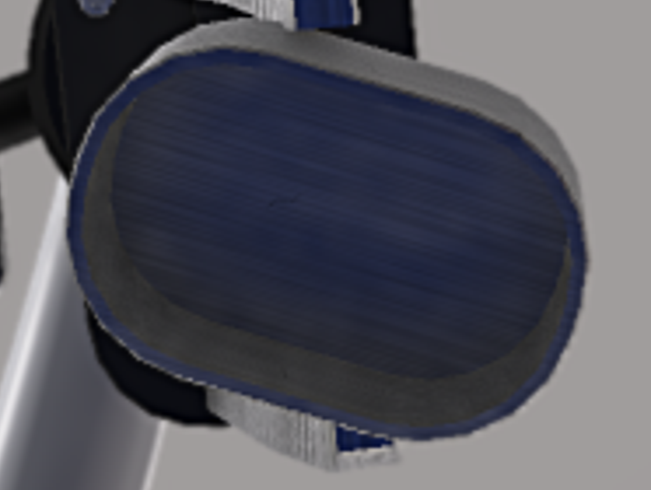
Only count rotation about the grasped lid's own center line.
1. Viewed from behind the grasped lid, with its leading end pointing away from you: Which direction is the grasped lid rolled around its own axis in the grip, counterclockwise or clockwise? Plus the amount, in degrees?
22° counterclockwise

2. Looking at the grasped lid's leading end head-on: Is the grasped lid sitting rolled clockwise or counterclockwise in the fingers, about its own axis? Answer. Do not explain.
Clockwise

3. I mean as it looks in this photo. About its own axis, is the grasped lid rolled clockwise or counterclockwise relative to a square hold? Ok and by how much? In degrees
22° clockwise
